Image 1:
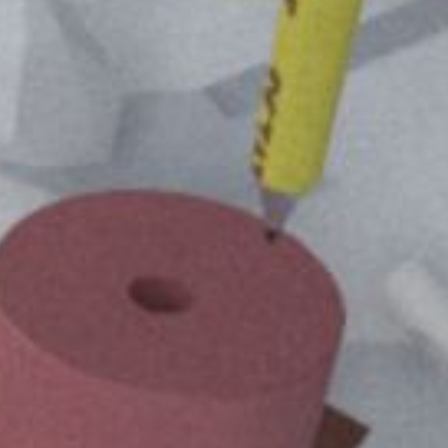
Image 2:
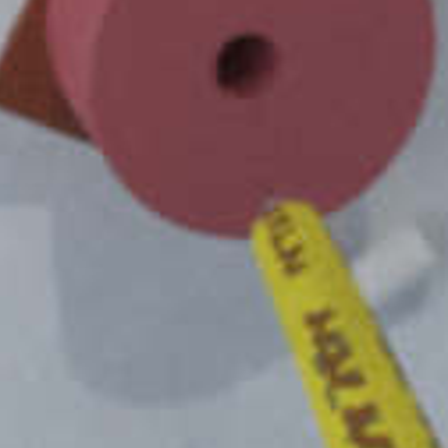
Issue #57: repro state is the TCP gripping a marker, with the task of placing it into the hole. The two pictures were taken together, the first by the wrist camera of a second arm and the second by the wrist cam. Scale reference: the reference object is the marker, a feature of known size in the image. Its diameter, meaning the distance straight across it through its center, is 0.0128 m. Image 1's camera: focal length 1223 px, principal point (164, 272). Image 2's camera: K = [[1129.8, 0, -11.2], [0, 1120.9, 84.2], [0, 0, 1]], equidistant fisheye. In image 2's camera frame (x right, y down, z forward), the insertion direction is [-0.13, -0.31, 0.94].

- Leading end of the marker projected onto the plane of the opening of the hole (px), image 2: (237, 159)
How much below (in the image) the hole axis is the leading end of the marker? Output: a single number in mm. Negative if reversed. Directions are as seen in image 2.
19.0
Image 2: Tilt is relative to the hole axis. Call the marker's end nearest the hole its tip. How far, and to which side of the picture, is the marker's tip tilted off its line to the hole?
10° to the right
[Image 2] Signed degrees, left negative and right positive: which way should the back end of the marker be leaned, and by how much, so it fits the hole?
+10°
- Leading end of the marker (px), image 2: (269, 195)
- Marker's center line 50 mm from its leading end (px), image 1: (319, 13)
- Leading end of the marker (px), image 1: (270, 240)
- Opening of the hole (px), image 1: (161, 294)
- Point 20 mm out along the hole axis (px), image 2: (286, 99)
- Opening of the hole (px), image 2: (247, 66)
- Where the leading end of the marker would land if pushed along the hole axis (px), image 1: (253, 316)
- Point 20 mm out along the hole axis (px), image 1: (175, 208)
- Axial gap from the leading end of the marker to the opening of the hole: 17.9 mm
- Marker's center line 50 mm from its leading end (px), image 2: (333, 334)
